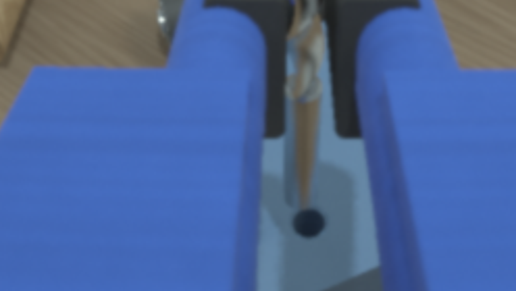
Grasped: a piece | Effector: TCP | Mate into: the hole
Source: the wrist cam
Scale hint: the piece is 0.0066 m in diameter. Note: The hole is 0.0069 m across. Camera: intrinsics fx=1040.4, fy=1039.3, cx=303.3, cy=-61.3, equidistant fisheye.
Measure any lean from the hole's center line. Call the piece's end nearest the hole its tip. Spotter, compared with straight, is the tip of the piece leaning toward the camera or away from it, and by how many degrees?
Toward the camera, 4°

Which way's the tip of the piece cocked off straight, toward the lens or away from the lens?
Toward

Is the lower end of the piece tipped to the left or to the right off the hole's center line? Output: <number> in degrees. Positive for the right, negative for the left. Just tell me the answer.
-1

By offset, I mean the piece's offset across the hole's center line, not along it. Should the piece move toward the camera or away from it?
away

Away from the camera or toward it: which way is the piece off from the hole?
toward

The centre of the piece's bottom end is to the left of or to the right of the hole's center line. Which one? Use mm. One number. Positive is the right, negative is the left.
-1.6

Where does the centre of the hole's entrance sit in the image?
(308, 221)

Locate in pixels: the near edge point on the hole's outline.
(308, 236)

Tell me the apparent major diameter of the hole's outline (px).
33 px

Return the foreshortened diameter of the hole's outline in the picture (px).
29 px

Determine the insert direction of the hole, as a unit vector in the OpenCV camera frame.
[0.00, 0.65, 0.76]

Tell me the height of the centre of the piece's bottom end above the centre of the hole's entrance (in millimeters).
14.4 mm

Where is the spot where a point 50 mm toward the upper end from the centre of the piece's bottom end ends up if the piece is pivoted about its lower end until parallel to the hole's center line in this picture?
(298, 52)

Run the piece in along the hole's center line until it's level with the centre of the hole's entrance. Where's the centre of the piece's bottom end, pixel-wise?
(300, 228)

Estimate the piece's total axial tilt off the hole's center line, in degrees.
4°
